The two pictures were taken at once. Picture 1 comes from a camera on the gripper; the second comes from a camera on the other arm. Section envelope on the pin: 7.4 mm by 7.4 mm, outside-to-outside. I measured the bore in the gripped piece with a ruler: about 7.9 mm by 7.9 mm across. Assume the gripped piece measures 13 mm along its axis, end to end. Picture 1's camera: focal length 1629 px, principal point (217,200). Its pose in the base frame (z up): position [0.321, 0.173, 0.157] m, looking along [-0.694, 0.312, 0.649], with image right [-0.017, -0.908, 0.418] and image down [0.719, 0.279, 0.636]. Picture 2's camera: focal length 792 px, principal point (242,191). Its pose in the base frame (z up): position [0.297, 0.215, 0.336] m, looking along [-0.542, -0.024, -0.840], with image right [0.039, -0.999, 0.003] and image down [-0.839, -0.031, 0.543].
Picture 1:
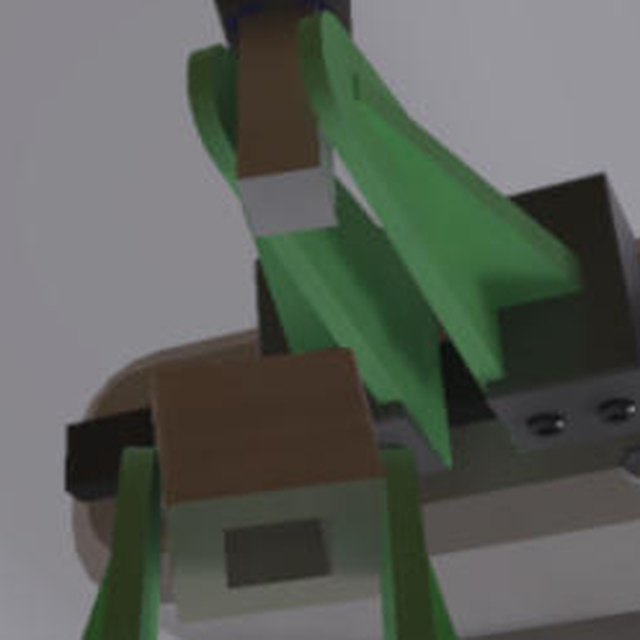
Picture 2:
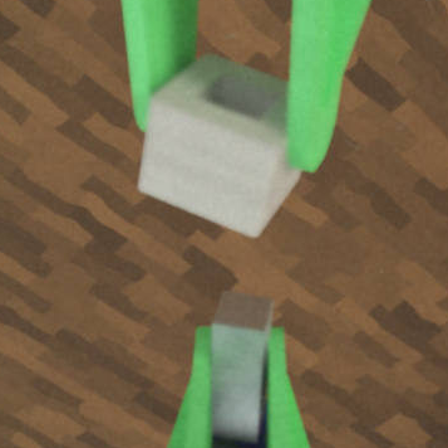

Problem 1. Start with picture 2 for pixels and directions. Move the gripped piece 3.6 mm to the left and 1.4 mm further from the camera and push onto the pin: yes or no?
No. That move goes the wrong way. Swing the gripped piece's tail end 9° to the left and 2° further from the camera, pivoting on its leading end. Roll it 12° anticlockwise, as seen from its tail end. Shift the gripped piece 3.6 mm to the right and 1.4 mm further from the camera. Then guide it straight on.
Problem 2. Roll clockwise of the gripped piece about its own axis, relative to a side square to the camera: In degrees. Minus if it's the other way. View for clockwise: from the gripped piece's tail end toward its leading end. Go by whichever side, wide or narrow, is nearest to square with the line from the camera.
17
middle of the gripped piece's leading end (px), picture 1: (253,420)
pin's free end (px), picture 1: (286,203)
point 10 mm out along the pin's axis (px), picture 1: (287,289)
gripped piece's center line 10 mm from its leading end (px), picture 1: (273,525)
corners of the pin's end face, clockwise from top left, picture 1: (236,180), (320,167), (336,225), (254,237)
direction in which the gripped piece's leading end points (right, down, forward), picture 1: [-0.13, -0.69, 0.71]
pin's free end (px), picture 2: (243,310)
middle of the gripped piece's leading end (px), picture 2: (221,184)
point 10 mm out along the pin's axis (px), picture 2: (246,253)
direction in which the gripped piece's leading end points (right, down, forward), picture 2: [-0.19, 0.81, 0.56]
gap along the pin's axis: 21.5 mm
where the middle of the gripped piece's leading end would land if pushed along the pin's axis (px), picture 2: (217,316)
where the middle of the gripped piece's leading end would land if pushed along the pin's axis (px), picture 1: (255,224)
